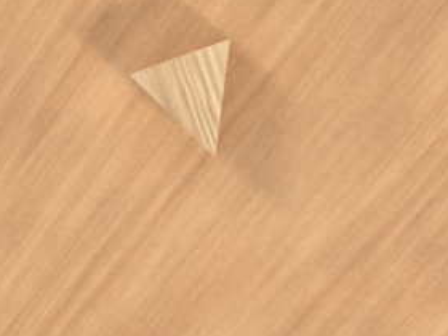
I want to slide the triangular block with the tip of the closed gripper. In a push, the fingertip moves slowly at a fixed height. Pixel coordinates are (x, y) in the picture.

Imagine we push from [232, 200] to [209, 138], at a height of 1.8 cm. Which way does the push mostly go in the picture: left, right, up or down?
up

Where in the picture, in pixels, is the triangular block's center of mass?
[193, 89]

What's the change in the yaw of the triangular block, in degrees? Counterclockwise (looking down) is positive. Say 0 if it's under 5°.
0
